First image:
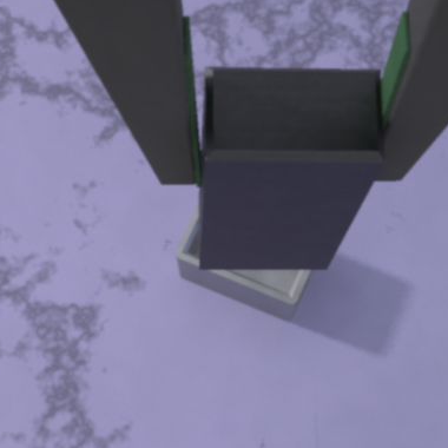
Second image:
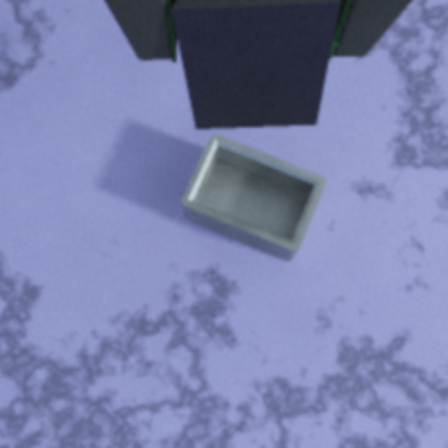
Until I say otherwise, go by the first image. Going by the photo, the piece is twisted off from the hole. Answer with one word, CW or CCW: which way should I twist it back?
CW

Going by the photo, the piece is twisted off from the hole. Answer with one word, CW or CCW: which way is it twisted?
CCW

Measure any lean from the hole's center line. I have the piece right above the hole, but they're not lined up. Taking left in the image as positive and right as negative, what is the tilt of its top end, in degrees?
-3.4°

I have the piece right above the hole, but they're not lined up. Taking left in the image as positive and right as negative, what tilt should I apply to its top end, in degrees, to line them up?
3.4°

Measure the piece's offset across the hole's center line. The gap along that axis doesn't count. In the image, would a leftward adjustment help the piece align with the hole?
Yes

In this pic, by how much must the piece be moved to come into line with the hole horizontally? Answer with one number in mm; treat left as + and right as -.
+2.5 mm

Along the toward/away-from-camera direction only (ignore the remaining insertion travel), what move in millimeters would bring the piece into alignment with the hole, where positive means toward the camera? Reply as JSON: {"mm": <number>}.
{"mm": -11.8}

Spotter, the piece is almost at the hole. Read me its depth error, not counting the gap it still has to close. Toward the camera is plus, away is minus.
+11.8 mm
